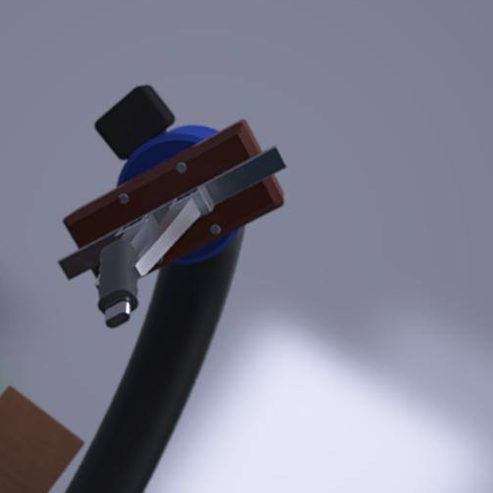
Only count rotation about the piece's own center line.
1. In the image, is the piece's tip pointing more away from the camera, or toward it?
toward
